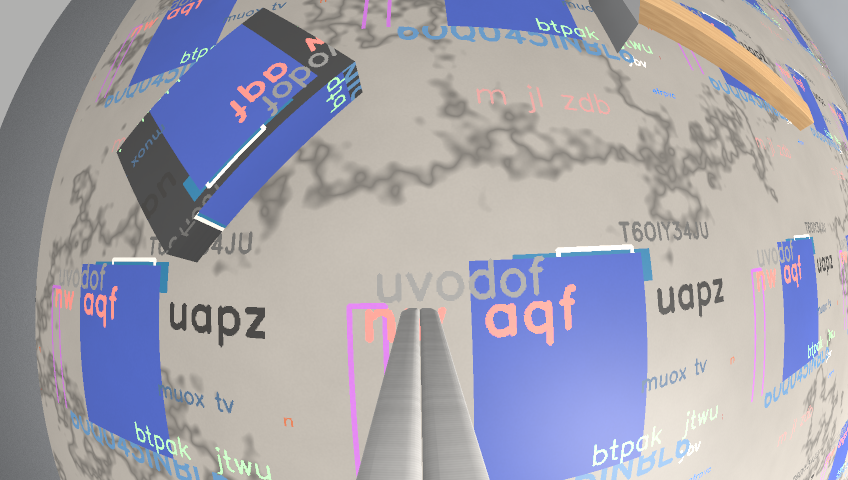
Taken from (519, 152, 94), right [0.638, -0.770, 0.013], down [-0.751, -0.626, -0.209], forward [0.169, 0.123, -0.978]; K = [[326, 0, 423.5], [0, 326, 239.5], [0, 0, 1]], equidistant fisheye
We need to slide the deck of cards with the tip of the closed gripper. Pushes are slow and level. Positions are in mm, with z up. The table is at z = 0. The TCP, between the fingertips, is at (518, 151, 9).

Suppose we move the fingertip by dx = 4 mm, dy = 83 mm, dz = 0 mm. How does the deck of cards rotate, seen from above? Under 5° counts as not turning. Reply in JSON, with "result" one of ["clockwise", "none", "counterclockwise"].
{"result": "none"}
